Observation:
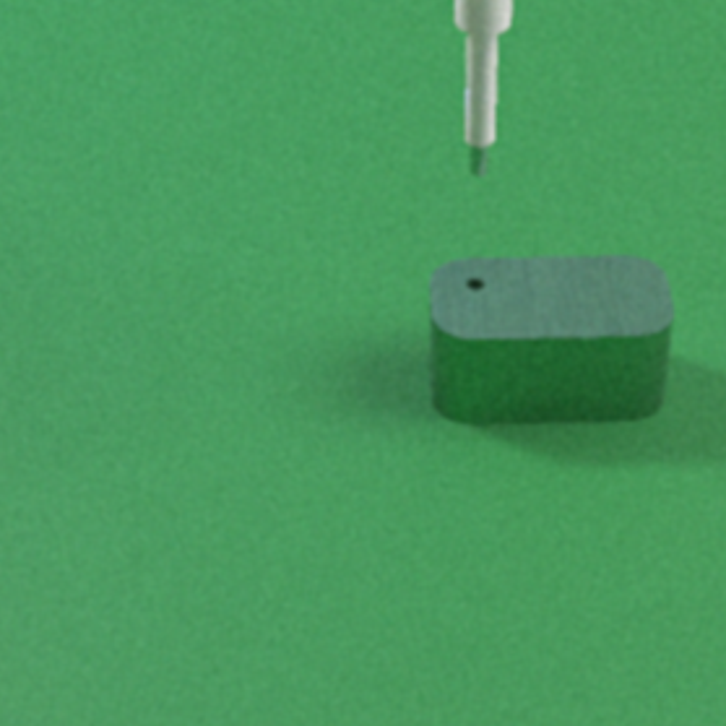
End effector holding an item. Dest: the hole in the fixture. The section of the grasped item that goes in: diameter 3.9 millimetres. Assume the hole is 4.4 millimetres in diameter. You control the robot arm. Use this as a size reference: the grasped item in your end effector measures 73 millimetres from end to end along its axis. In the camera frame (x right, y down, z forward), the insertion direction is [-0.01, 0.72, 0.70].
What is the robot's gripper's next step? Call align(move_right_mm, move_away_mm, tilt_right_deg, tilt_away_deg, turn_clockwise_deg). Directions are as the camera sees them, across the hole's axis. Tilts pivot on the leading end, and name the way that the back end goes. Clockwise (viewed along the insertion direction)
align(0.0, 0.0, 0, 0, 0)
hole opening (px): (475, 284)
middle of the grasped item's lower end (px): (478, 172)
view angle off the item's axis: 56.9 degrees
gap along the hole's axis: 28.7 mm
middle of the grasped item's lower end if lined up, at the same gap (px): (478, 172)
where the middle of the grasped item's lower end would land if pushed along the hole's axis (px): (475, 284)
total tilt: 0.0 degrees
